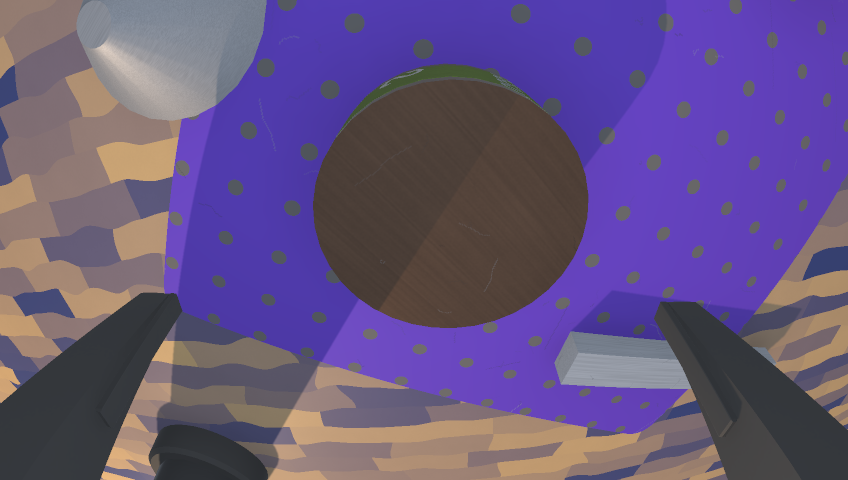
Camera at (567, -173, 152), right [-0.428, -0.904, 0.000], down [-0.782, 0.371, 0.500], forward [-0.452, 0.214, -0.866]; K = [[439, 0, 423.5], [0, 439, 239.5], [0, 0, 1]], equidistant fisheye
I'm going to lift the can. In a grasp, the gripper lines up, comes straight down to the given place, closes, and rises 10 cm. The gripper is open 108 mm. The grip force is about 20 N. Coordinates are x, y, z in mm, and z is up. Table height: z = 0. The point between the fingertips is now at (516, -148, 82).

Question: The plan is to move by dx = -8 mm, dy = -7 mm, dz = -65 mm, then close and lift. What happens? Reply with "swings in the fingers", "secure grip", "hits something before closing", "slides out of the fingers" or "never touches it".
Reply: secure grip

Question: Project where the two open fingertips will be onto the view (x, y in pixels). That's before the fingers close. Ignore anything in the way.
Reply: (292, 195) and (599, 201)

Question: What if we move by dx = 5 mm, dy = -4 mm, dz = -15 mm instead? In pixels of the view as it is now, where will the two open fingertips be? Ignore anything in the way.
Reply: (203, 244) and (644, 252)

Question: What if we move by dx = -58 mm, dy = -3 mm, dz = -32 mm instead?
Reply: (340, 366) and (642, 361)

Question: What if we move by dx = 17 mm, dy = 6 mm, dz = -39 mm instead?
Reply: (190, 183) and (567, 187)

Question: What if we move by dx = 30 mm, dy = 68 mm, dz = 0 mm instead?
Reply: (0, 292) and (321, 323)

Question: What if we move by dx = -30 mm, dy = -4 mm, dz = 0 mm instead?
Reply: (268, 383) and (677, 378)

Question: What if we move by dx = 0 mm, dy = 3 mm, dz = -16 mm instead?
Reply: (198, 270) and (620, 277)

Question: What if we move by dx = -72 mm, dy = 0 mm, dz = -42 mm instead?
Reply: (358, 372) and (631, 367)
